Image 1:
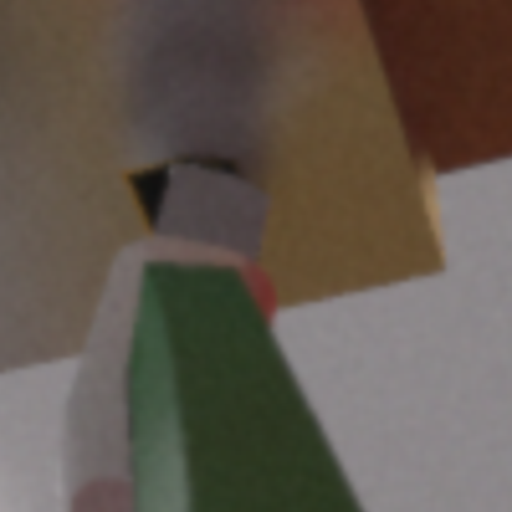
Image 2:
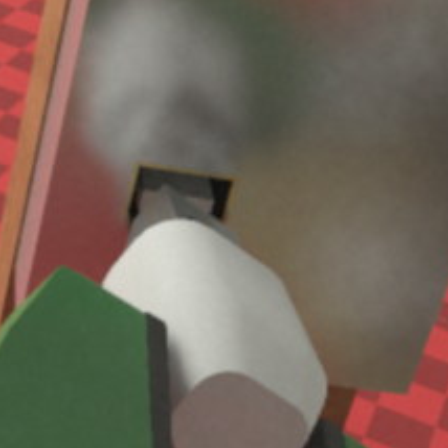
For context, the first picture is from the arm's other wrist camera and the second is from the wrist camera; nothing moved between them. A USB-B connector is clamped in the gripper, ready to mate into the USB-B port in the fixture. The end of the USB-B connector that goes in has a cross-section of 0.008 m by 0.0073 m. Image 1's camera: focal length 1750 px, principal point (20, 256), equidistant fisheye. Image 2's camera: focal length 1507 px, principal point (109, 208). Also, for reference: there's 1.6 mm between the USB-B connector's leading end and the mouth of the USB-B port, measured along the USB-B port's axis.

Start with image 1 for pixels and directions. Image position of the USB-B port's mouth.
(195, 206)
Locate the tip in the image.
(217, 213)
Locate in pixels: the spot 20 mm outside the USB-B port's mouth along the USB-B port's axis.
(182, 386)
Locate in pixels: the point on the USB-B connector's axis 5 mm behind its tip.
(206, 255)
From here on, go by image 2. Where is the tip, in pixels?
(173, 237)
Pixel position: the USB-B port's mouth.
(176, 210)
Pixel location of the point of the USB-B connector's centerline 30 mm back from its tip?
(233, 413)
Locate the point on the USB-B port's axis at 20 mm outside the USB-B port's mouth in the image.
(198, 342)
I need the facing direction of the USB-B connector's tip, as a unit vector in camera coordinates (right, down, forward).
[-0.10, -0.40, 0.91]
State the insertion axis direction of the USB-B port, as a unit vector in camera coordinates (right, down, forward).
[-0.05, -0.51, 0.86]
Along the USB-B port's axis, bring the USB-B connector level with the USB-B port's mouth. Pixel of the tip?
(172, 227)
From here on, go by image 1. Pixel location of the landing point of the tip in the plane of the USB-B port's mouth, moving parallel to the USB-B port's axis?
(218, 200)
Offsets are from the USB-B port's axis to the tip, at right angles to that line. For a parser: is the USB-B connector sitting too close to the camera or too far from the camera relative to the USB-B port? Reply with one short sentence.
It is too close to the camera.
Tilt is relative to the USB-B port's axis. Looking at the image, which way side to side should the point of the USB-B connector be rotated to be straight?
Left
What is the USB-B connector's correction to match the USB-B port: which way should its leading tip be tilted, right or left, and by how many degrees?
Left, 8 degrees
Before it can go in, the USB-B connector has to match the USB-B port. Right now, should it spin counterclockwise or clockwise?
counterclockwise
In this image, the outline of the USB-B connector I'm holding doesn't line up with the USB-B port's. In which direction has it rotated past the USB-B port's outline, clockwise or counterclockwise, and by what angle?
Clockwise, 27°.
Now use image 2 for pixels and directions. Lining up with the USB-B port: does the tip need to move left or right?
right
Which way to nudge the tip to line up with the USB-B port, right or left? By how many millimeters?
right, 1 mm
